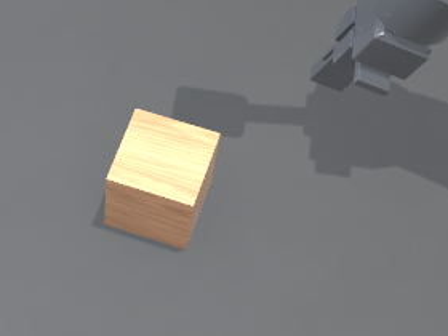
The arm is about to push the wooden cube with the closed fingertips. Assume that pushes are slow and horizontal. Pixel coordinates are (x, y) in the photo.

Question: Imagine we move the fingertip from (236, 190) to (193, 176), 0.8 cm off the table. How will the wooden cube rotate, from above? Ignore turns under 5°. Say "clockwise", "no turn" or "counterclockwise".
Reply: counterclockwise
